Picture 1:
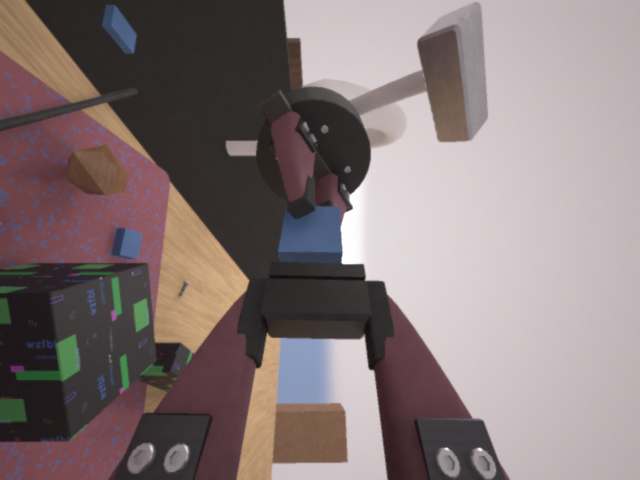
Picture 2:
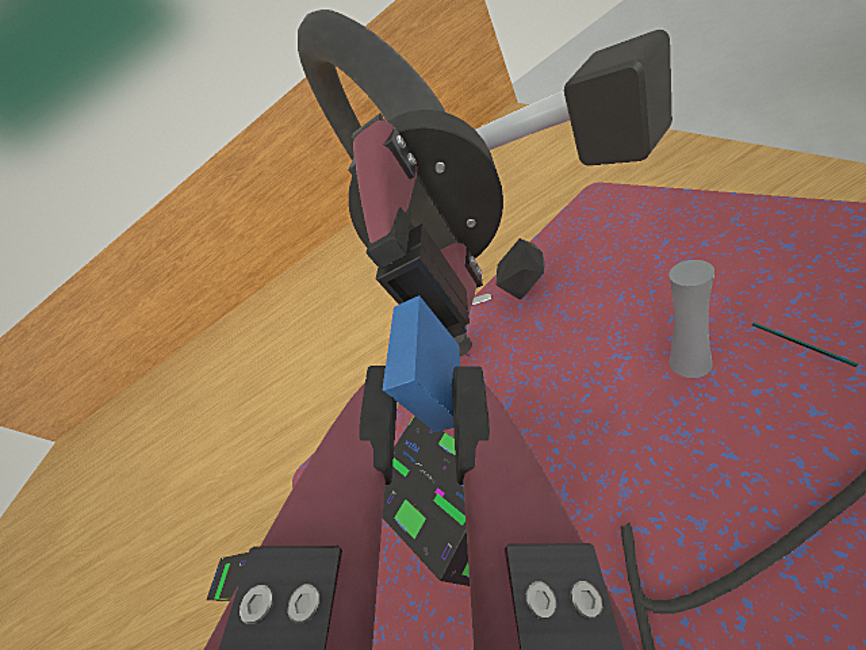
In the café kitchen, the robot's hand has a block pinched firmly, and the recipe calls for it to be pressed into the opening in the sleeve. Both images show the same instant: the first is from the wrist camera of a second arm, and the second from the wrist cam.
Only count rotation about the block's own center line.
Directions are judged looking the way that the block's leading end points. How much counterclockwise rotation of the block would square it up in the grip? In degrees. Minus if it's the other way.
-31

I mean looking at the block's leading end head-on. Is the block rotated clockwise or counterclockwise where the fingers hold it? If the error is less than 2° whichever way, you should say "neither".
Clockwise

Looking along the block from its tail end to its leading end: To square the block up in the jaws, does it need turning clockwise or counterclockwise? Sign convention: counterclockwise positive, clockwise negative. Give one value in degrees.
-31
